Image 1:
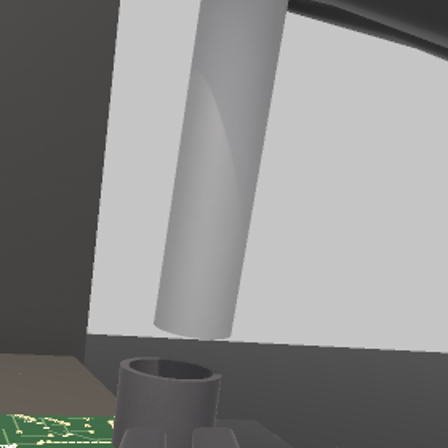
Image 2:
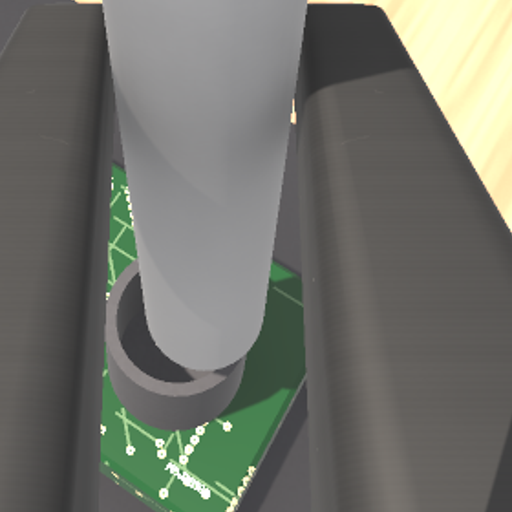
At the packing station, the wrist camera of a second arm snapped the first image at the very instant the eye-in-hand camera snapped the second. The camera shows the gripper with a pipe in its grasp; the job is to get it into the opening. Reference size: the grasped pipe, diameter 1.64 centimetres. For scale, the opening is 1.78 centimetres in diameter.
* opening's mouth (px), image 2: (177, 317)
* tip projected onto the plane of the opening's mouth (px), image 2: (202, 329)
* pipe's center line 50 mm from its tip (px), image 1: (231, 79)
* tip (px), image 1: (192, 328)
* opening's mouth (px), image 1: (170, 368)
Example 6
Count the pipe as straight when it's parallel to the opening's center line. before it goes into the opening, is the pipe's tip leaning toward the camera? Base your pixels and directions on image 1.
no
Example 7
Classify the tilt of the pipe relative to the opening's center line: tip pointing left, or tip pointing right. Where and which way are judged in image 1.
left
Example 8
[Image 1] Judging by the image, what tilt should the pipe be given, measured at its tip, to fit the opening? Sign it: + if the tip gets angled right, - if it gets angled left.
2°
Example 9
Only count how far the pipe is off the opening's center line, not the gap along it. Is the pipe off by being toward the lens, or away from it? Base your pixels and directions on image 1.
Away from the lens, 1.9 mm.
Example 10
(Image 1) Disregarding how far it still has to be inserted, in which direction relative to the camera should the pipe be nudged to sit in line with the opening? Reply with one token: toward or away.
toward
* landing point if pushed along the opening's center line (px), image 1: (187, 369)
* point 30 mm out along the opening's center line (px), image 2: (182, 231)
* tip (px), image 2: (204, 307)
